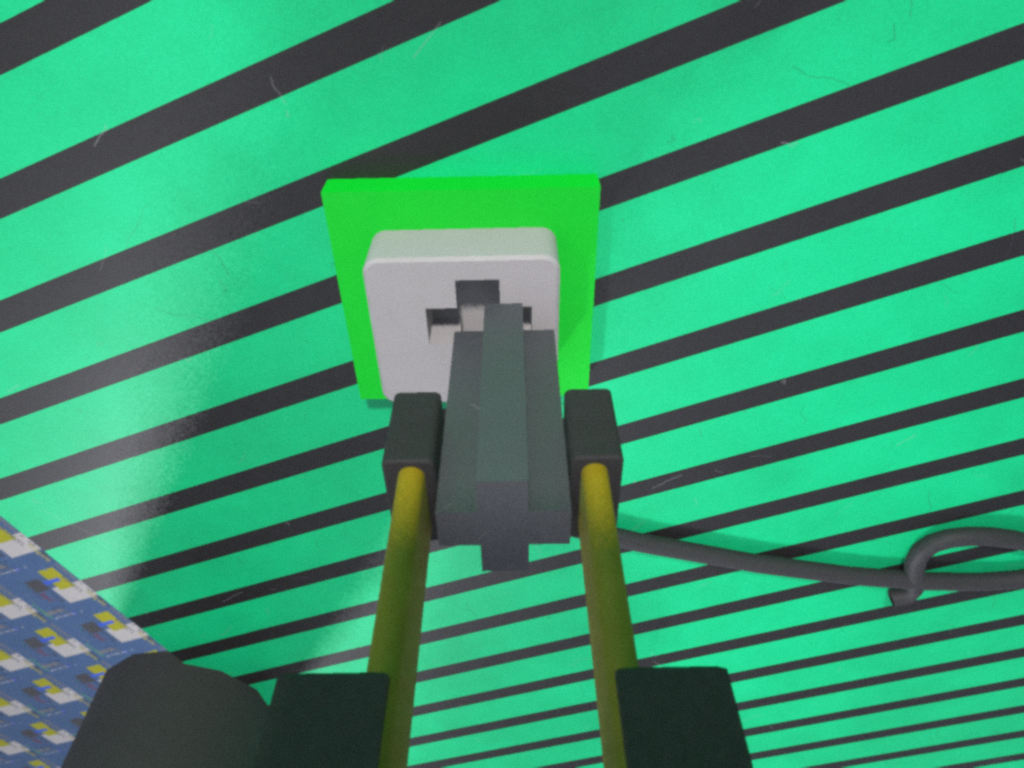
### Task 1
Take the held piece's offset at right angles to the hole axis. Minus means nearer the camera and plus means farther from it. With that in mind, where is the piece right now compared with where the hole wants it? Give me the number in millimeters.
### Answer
+3.8 mm

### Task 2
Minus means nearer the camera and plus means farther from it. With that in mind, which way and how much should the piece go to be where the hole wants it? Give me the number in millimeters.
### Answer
-3.8 mm

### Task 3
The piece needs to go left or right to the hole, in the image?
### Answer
Left

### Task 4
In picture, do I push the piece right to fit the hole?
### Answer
No
